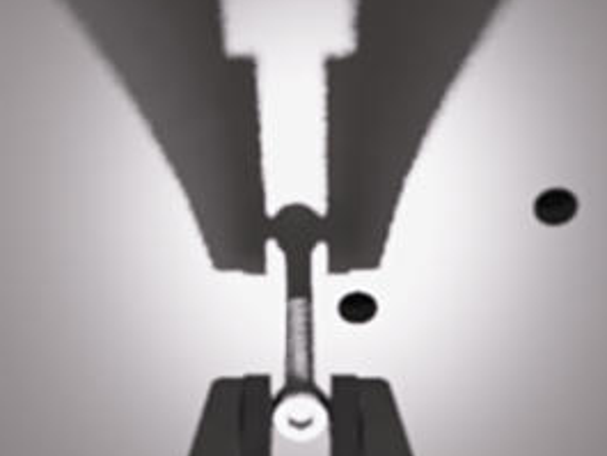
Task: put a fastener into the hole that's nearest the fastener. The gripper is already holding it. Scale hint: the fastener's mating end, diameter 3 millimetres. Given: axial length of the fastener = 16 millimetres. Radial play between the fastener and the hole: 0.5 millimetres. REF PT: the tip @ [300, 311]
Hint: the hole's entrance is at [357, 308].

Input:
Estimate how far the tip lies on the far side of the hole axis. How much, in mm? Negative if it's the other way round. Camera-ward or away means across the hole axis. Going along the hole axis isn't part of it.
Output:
0.1
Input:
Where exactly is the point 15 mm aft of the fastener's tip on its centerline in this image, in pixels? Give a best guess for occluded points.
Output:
[300, 412]
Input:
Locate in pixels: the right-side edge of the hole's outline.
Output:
[380, 307]
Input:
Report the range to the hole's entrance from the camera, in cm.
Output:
15.9 cm
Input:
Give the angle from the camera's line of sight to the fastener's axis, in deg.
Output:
33°
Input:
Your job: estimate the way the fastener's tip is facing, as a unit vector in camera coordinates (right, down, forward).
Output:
[0.02, -0.51, 0.86]
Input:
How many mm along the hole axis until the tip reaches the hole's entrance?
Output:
0.1 mm
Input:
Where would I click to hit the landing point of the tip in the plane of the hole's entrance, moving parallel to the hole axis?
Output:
[300, 310]
